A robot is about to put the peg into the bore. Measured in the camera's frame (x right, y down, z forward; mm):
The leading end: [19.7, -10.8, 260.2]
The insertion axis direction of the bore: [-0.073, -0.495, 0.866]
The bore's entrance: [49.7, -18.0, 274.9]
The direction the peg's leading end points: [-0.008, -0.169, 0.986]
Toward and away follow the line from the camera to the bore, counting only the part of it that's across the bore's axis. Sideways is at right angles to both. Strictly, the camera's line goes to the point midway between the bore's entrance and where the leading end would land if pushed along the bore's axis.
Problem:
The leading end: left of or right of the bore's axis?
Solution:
Left
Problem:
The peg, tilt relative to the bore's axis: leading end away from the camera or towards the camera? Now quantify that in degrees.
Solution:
20° away
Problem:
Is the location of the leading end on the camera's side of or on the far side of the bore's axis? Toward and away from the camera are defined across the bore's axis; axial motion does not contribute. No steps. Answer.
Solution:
Camera's side
